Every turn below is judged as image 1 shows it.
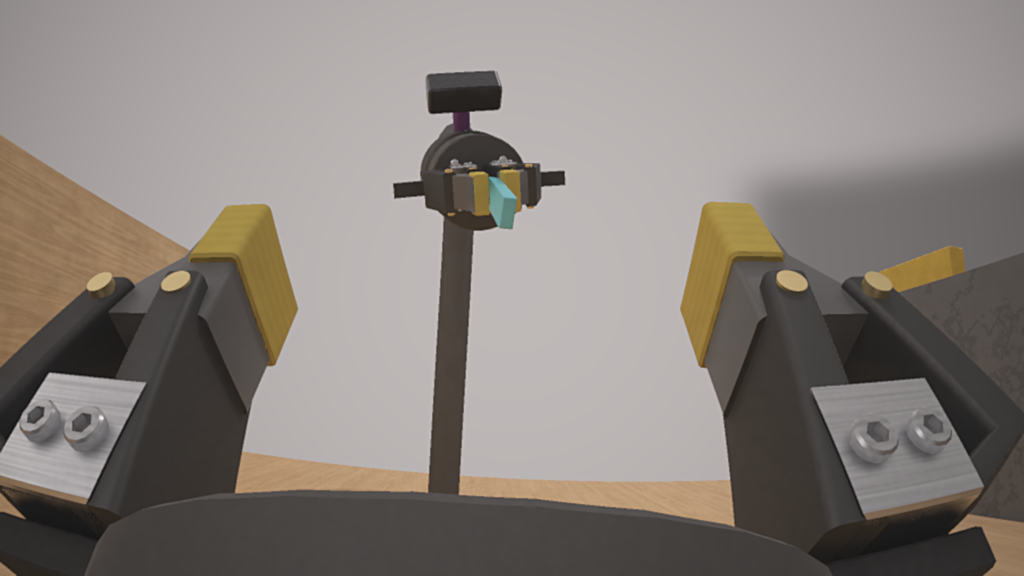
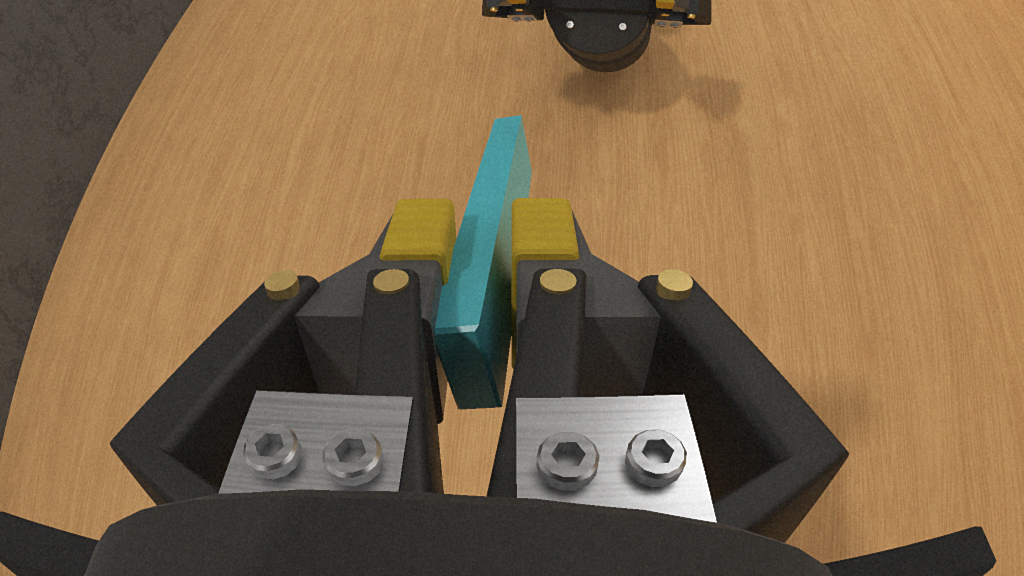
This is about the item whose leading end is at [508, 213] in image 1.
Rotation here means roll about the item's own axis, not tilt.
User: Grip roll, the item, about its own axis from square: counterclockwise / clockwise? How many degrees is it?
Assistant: Clockwise, 10.4°
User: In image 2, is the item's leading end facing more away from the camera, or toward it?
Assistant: Away
